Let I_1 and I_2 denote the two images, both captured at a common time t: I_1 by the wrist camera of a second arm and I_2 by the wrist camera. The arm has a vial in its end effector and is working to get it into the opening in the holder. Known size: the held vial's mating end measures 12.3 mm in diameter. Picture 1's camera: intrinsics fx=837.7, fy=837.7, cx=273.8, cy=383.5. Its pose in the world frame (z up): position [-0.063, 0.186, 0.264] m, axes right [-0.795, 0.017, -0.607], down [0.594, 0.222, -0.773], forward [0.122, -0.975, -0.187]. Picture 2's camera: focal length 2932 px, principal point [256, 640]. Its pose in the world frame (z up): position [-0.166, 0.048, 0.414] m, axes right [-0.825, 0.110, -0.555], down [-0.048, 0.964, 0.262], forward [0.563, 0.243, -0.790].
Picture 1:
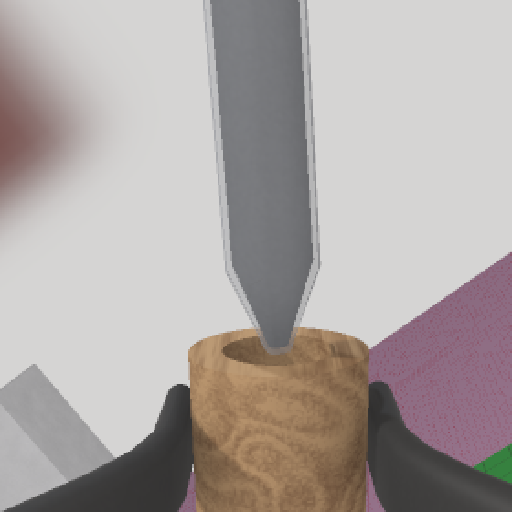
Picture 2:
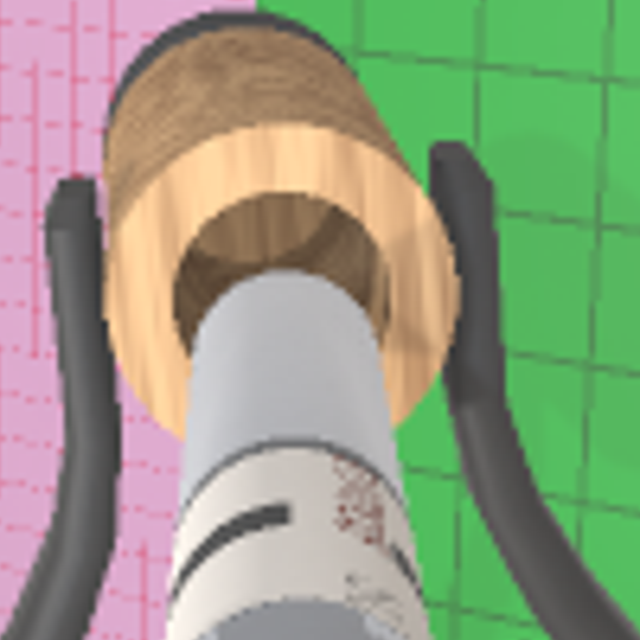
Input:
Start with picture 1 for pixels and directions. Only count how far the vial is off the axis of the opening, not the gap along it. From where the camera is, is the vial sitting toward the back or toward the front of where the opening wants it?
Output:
front
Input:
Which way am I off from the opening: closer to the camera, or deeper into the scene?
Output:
Closer to the camera.
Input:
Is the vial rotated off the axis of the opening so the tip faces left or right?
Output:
right
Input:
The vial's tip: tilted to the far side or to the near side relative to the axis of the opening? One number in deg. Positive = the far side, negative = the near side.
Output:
-1.1
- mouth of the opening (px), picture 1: [278, 349]
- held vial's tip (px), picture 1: [278, 351]
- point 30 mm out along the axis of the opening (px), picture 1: [275, 116]
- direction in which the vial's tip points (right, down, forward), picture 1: [0.07, 0.95, 0.29]
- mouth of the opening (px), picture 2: [282, 300]
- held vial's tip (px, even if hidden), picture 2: [284, 328]
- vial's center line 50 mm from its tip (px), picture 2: [292, 528]
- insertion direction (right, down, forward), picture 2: [-0.05, -0.33, 0.94]
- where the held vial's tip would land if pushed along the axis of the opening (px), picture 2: [284, 327]
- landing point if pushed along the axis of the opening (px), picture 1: [278, 353]
